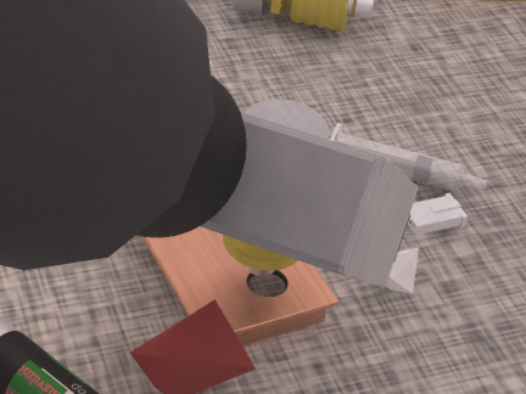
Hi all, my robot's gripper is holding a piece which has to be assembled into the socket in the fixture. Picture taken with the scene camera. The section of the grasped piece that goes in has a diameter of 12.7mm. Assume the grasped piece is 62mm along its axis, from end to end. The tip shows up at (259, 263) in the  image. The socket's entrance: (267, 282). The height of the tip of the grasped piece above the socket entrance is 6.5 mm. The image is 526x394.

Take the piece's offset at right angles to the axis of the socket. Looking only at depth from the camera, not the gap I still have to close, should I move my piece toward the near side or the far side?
Toward the near side.

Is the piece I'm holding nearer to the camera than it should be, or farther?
It's farther than it should be.

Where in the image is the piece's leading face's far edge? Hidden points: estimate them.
(261, 251)

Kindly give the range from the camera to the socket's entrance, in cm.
47.4 cm

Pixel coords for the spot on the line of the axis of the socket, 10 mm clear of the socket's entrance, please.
(270, 261)

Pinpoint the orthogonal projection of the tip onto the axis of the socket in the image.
(269, 268)

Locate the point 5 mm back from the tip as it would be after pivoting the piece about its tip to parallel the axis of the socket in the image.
(260, 253)
